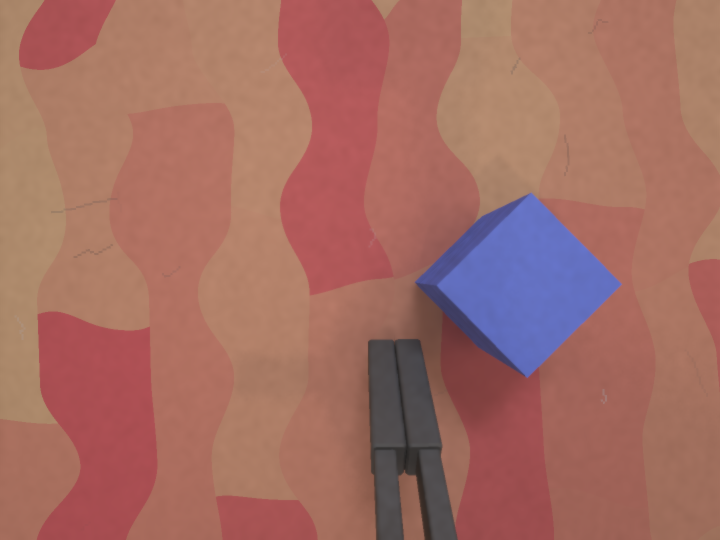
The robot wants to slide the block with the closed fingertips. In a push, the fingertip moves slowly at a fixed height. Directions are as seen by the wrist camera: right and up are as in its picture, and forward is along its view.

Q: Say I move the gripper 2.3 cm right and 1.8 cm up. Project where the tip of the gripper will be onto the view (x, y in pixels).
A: [466, 296]

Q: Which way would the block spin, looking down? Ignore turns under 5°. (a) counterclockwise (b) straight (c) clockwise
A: b

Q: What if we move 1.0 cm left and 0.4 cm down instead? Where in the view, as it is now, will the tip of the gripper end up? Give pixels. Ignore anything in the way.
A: [359, 364]

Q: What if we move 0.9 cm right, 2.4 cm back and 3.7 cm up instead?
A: [440, 225]

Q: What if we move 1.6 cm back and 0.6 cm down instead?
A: [397, 391]
